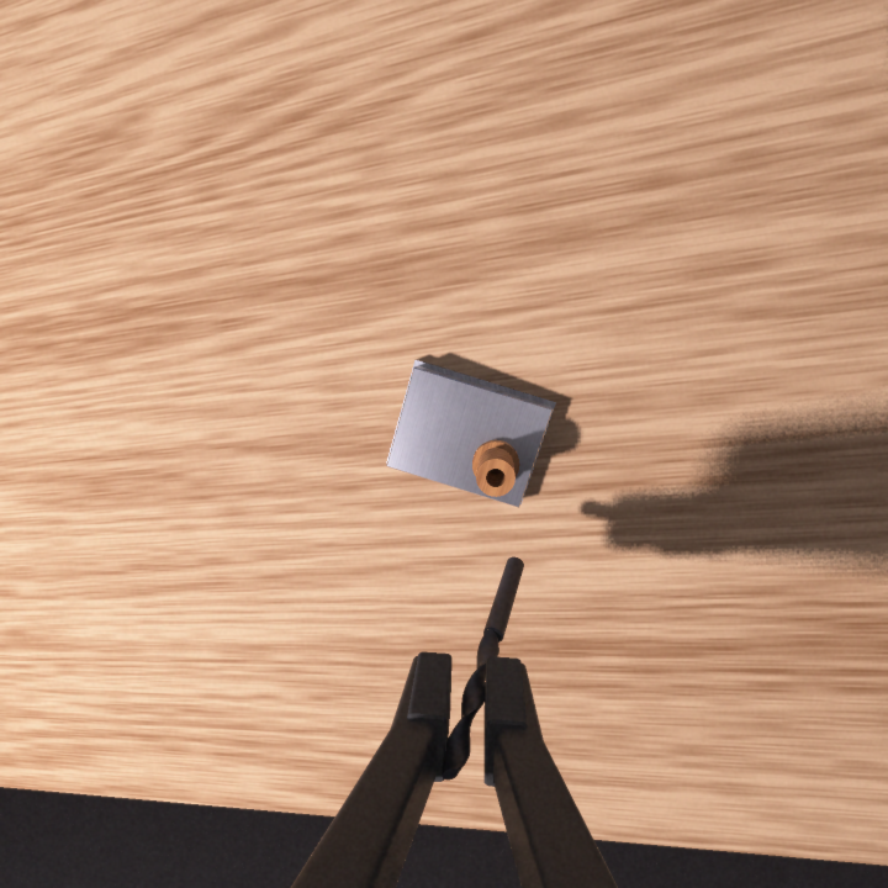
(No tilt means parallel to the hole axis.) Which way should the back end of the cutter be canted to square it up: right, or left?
It should be canted right.
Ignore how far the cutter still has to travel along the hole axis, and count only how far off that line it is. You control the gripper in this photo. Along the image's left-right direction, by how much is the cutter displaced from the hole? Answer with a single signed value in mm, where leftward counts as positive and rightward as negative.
-4.8 mm
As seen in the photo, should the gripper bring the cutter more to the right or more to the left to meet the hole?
It should bring it more to the left.
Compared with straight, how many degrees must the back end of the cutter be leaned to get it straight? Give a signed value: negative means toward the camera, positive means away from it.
-16°
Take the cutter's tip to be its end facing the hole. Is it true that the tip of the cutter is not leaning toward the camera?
No
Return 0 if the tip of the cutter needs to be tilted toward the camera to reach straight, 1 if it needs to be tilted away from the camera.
1
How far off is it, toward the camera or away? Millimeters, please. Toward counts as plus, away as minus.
-25.5 mm
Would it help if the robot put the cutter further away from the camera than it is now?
No
